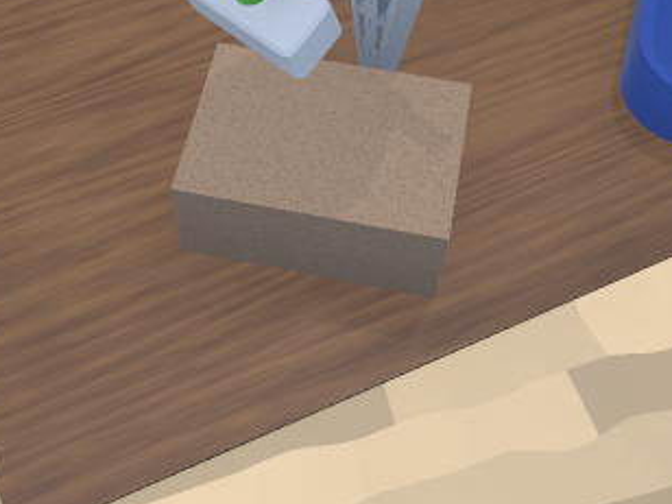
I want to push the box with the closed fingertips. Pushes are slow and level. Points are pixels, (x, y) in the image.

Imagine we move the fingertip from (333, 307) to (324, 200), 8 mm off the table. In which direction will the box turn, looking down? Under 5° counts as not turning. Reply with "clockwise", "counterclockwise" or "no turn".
no turn
